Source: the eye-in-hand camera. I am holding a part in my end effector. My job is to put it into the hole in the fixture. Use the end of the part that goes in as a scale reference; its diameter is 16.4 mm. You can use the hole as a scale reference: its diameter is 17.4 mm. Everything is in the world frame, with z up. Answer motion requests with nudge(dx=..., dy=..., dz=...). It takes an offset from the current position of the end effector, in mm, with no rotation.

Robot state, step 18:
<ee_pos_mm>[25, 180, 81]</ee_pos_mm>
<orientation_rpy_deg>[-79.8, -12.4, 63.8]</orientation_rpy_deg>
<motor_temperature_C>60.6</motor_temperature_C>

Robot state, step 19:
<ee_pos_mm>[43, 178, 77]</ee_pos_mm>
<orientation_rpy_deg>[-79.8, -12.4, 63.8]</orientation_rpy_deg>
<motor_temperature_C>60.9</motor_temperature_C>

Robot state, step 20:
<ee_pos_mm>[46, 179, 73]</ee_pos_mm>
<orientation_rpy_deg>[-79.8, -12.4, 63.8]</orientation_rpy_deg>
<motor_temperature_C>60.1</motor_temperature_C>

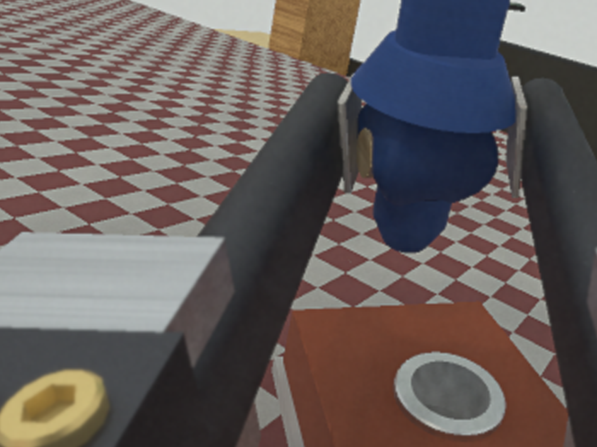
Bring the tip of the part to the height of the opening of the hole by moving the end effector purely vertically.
nudge(dx=0, dy=0, dz=-25)

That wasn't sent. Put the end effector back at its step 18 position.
nudge(dx=-21, dy=1, dz=8)
